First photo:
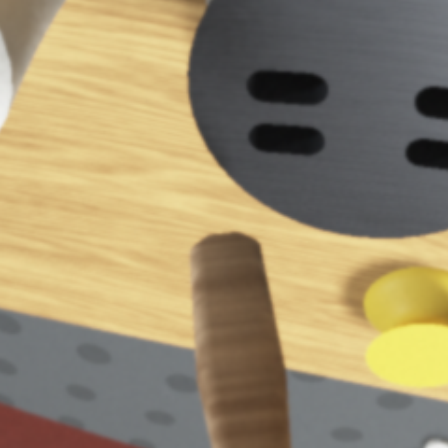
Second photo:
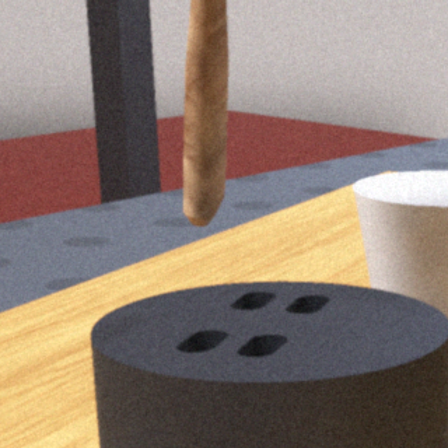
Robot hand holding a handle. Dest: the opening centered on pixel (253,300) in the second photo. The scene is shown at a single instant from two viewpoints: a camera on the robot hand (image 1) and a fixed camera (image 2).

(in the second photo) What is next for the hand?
Swing the handle's rear end 4° left and 17° farther from the camera, pivoting on its leading end. Shift the handle 0.0106 m right and 0.0159 m closer to the camera. Then push it straight in.
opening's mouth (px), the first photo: [286, 139]
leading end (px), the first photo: [224, 240]
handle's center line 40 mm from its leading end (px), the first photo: [243, 385]
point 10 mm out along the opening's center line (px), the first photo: [280, 169]
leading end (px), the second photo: [203, 217]
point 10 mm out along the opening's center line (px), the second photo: [252, 258]
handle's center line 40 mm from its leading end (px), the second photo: [207, 57]
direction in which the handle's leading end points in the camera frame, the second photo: [-0.15, 0.79, 0.59]
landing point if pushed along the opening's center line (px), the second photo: [207, 284]
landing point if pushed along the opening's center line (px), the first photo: [236, 189]
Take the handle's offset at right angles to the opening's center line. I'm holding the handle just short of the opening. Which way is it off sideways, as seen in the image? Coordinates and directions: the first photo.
Left.
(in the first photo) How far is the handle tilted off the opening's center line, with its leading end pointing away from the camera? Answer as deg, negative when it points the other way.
13
